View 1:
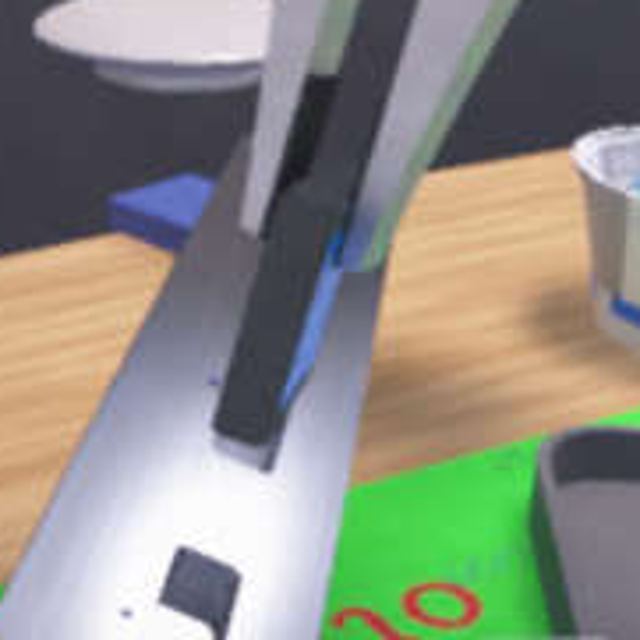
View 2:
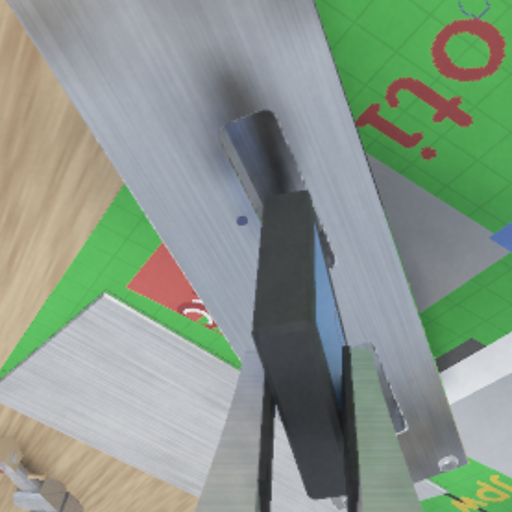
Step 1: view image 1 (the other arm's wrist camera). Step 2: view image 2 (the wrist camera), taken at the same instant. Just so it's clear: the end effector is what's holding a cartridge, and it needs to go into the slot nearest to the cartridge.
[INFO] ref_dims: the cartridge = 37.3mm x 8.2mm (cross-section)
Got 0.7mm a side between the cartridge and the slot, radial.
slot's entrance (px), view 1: (259, 404)
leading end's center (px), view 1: (261, 406)
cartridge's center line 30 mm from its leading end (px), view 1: (319, 217)
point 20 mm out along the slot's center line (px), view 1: (311, 301)
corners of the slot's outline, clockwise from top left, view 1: (250, 341), (301, 365), (270, 477), (211, 450)
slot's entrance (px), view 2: (283, 204)
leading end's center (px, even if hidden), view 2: (308, 275)
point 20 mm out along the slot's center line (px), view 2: (304, 280)
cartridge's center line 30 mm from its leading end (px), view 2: (309, 395)
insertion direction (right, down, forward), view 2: [-0.20, -0.66, 0.73]
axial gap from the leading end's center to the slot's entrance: 6.5 mm
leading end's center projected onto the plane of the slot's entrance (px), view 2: (301, 252)
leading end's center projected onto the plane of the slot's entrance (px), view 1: (244, 440)
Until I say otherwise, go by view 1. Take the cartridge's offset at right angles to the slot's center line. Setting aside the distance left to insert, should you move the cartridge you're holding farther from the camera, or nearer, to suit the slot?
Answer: Farther
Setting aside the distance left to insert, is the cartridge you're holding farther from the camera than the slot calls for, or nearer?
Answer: Nearer
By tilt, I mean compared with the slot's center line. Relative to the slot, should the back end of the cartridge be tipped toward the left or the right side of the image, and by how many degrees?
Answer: Toward the right side, 9 degrees
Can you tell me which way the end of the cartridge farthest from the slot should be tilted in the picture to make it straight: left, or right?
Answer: Right
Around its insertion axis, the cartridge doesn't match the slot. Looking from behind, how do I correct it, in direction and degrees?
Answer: Counter-clockwise by 7°
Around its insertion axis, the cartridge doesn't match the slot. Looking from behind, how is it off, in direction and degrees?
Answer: Clockwise by 7°
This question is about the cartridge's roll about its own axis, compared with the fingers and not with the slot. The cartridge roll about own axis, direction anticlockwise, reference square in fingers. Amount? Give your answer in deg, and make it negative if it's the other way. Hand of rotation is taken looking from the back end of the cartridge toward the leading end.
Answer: 12
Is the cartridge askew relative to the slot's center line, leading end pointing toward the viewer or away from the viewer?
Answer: toward
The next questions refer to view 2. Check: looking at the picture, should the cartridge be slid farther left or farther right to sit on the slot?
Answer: Farther left
